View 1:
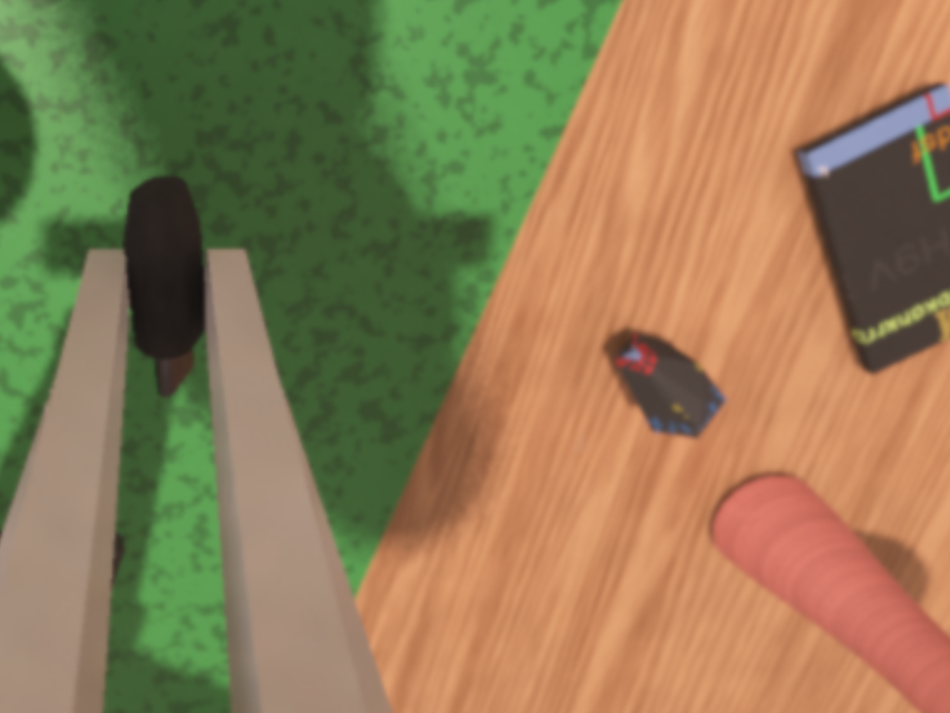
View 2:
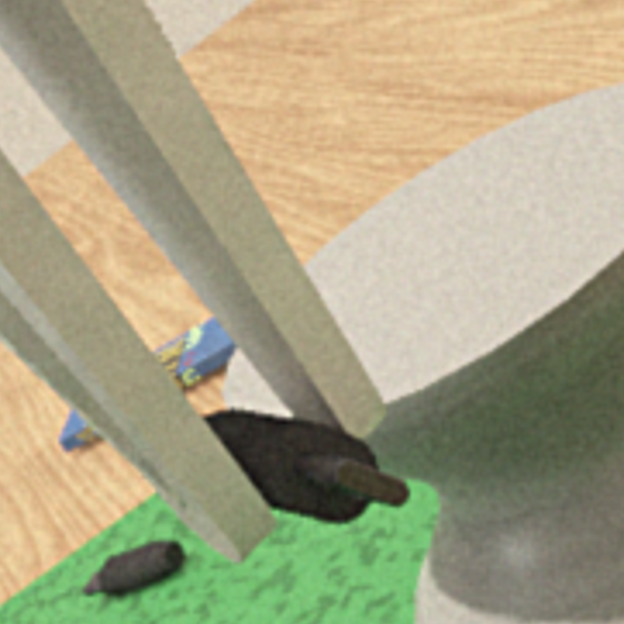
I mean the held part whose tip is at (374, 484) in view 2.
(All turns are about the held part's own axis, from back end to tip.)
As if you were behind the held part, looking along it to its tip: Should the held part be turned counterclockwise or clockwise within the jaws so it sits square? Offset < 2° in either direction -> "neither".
counterclockwise
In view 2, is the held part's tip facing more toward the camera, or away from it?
toward
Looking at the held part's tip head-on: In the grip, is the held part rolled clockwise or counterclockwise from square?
counterclockwise
